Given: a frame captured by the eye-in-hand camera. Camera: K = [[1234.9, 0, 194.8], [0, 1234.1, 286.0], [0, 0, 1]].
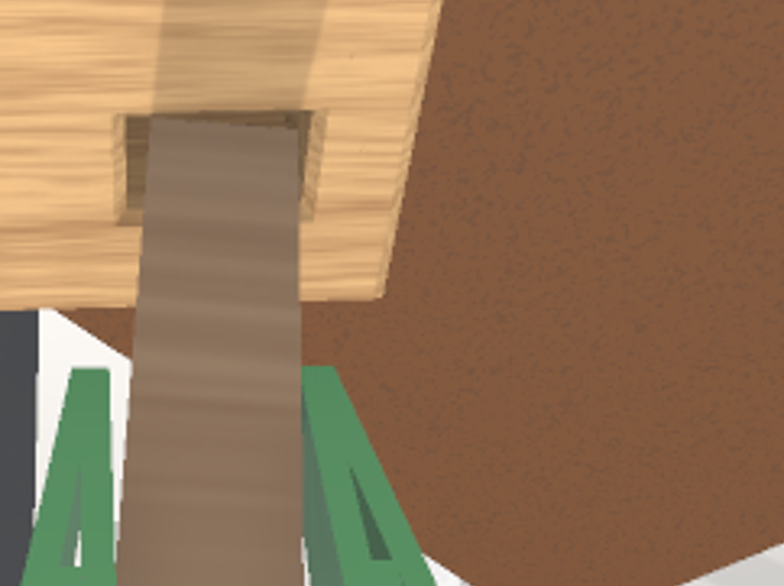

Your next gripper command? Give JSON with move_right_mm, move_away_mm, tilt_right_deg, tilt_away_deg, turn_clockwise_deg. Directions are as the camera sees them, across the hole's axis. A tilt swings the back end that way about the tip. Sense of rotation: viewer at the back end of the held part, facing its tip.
{"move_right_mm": -0.7, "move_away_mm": 4.3, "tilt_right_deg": 7, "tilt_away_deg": -8, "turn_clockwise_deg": -3}
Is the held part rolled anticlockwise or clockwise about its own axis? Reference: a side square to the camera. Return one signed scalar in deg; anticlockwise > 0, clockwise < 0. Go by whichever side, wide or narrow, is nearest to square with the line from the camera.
-4
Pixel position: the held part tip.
(220, 148)
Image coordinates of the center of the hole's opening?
(217, 169)
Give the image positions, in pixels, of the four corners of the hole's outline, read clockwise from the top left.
(125, 123), (314, 119), (302, 212), (126, 217)
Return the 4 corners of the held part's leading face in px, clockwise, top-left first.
(155, 117), (292, 128), (282, 177), (152, 166)
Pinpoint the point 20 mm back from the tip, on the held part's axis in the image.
(215, 300)
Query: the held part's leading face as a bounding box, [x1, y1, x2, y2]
[152, 117, 292, 177]
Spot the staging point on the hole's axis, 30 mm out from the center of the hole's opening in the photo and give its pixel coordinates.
(243, 377)
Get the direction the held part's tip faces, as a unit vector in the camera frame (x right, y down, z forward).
[0.04, -0.82, 0.57]
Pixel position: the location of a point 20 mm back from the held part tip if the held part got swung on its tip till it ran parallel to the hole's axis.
(237, 281)
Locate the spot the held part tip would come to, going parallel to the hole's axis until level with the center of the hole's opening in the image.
(219, 139)
